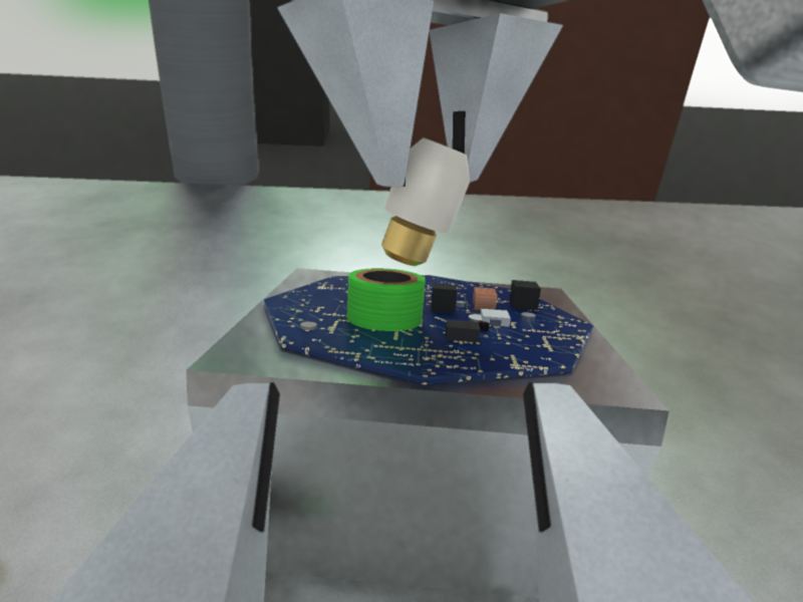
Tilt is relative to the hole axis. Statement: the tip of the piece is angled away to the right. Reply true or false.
false
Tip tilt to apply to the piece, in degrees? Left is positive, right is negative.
-17°
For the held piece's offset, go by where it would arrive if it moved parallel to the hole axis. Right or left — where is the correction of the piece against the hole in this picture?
Left
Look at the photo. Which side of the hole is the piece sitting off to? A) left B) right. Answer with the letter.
B
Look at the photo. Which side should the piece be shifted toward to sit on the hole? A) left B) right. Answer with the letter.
A
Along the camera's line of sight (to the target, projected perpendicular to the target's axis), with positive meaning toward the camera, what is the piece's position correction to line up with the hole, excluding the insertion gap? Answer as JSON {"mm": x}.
{"mm": -3.3}
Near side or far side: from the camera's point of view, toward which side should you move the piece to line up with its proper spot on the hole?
Far side
